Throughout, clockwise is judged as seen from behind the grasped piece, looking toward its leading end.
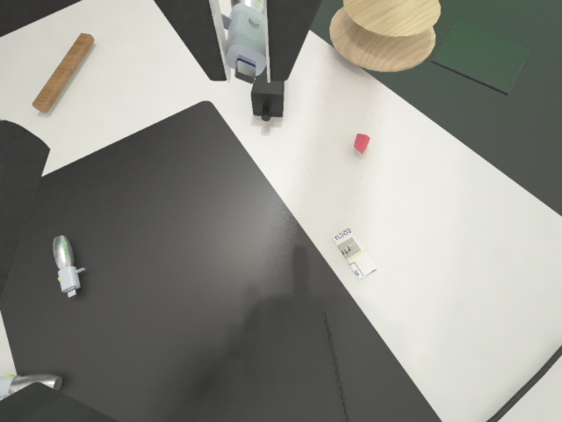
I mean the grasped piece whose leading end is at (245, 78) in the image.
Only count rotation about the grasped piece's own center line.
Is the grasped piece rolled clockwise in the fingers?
no
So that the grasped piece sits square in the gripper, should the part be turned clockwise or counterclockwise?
clockwise
